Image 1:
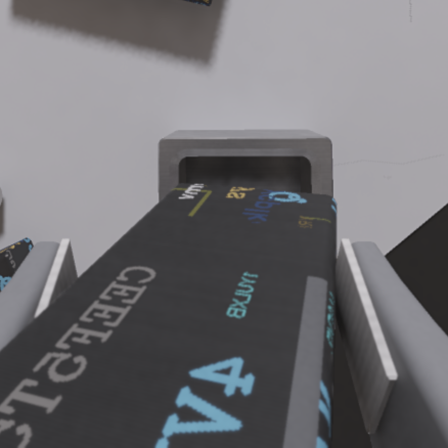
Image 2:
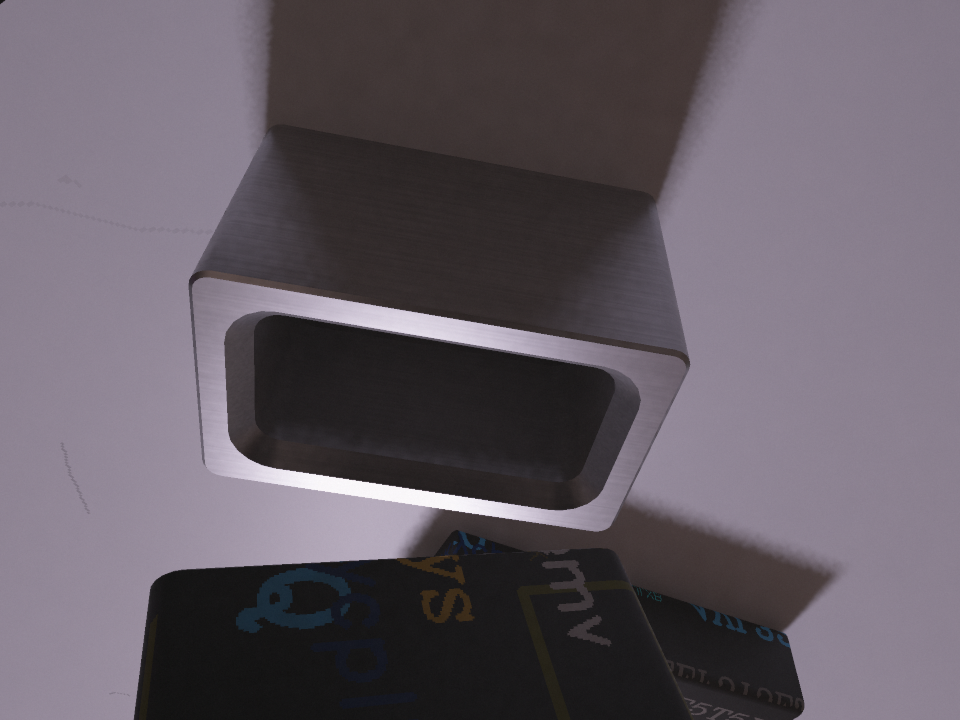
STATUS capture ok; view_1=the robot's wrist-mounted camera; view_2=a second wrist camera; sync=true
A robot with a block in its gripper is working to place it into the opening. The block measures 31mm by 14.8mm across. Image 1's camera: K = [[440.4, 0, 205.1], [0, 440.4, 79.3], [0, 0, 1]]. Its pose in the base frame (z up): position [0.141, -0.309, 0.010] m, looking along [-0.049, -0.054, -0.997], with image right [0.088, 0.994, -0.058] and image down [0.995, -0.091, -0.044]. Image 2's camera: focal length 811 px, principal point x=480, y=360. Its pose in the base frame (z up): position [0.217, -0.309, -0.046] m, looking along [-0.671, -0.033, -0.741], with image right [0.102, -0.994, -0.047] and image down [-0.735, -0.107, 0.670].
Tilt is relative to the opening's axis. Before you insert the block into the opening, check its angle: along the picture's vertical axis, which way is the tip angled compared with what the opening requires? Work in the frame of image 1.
Up
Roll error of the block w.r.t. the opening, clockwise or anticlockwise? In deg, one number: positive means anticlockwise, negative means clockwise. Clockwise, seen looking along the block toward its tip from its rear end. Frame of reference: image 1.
-1
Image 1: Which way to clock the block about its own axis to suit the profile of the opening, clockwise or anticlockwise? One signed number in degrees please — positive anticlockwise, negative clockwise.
+1
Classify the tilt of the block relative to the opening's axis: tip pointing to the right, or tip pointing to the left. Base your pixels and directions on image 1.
right
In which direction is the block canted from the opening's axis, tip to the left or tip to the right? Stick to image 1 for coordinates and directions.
right
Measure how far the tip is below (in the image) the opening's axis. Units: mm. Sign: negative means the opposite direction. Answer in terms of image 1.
+2
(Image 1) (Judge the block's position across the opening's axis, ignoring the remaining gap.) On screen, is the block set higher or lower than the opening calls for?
lower
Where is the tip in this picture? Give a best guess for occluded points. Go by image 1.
x=251, y=225
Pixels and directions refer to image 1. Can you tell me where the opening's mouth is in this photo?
x=244, y=191
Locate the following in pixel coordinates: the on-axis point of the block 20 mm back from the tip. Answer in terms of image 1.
x=225, y=283
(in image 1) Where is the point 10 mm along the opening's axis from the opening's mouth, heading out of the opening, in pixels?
x=246, y=200
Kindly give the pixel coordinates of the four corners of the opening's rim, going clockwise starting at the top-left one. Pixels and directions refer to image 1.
x=177, y=157, x=312, y=156, x=314, y=225, x=177, y=224
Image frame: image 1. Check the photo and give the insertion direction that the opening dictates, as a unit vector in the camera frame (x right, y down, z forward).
[0.06, 0.04, 1.00]
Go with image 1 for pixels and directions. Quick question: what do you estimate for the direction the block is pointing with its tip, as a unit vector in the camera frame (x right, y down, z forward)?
[0.30, -0.11, 0.95]
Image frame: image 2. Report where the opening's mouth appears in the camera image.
x=427, y=421
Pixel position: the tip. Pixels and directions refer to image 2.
x=392, y=625
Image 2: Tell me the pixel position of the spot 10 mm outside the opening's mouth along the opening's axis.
x=415, y=509
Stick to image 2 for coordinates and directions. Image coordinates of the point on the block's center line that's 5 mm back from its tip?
x=402, y=690
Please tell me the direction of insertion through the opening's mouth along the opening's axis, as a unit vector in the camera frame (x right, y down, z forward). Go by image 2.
[0.05, -0.67, 0.74]
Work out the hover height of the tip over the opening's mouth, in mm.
22
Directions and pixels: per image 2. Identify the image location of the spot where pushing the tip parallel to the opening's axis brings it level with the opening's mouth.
x=423, y=405
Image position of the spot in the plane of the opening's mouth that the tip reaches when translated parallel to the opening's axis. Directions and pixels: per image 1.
x=247, y=199
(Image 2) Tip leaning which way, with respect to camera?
Away from the camera.
